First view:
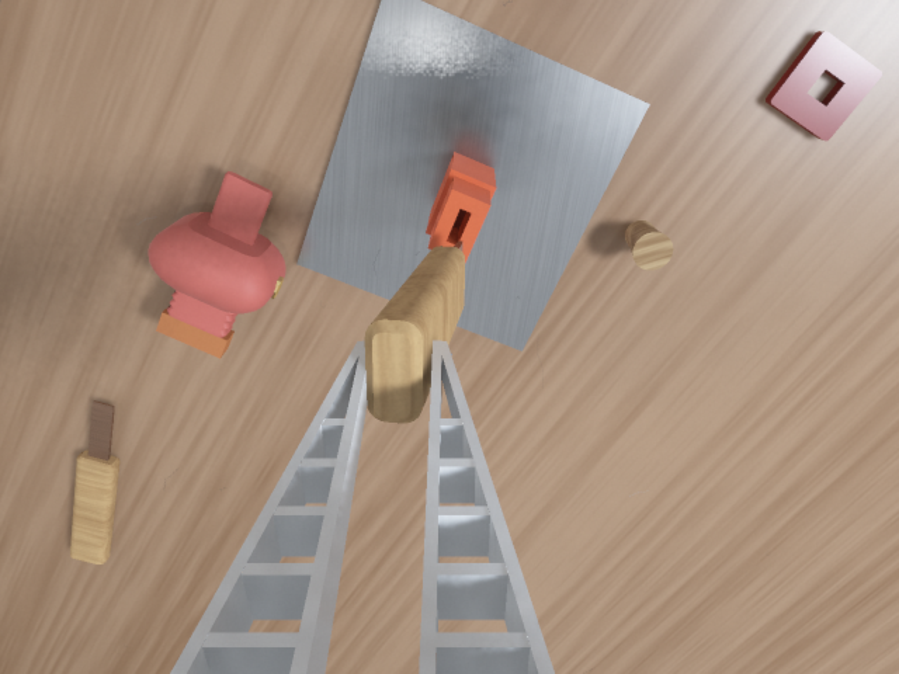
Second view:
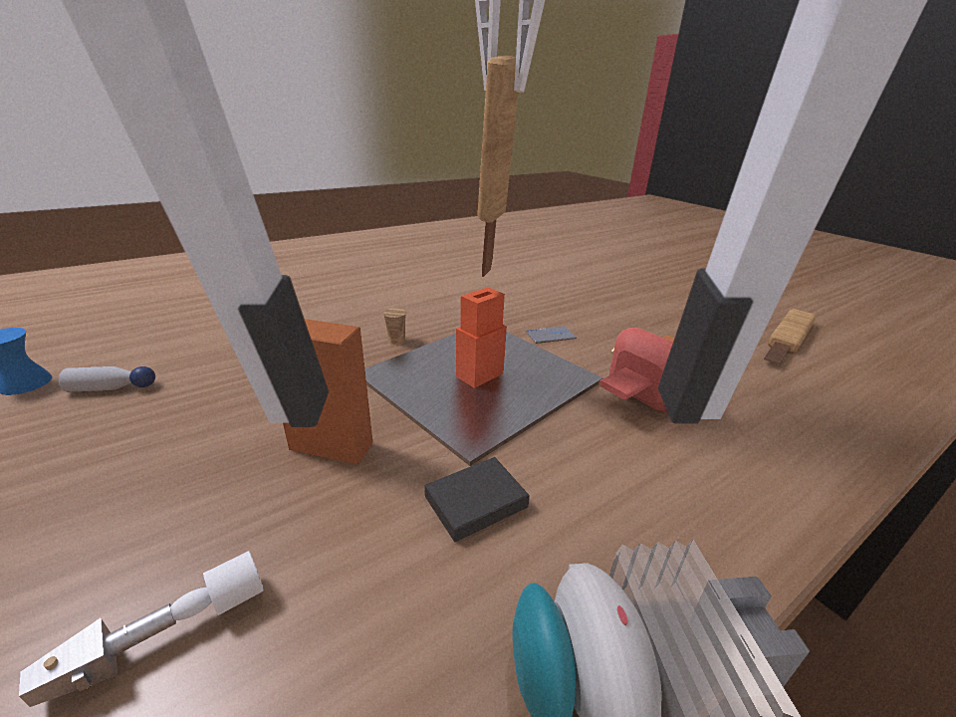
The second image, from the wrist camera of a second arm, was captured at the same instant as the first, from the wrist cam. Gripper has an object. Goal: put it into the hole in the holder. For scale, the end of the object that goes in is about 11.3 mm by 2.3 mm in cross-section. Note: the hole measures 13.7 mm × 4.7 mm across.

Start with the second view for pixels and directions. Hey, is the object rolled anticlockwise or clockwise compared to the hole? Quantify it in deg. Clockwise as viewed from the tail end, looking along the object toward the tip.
Anticlockwise, 22 degrees

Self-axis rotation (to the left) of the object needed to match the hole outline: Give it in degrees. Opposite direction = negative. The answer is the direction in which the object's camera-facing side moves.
22

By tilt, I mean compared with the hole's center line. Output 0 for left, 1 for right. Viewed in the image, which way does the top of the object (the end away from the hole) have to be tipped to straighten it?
0

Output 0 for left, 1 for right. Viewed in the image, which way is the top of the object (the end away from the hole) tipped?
1

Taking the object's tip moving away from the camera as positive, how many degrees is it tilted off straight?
9°

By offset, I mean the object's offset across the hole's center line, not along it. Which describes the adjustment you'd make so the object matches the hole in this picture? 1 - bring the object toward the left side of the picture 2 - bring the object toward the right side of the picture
1

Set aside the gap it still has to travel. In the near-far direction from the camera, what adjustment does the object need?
Move it nearer the camera.
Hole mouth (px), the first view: (458, 227)
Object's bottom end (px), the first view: (460, 255)
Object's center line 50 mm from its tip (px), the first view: (441, 290)
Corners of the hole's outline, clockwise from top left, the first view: (460, 208), (471, 213), (457, 245), (446, 241)
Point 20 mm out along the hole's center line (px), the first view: (457, 243)
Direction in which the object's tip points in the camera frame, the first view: [0.13, -0.32, 0.94]
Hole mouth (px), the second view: (482, 294)
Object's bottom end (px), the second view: (486, 273)
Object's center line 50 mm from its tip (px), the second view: (493, 195)
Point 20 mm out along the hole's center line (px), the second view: (484, 264)
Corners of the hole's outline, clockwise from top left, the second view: (472, 296), (487, 291), (493, 293), (477, 298)
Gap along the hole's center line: 12.2 mm
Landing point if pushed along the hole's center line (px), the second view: (485, 290)
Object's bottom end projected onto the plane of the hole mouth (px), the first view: (461, 245)

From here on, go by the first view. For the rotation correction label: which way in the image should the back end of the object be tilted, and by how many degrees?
Right, 6°

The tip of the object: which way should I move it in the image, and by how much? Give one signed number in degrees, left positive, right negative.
6°

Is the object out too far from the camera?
Yes

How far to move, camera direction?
6.9 mm toward the camera.
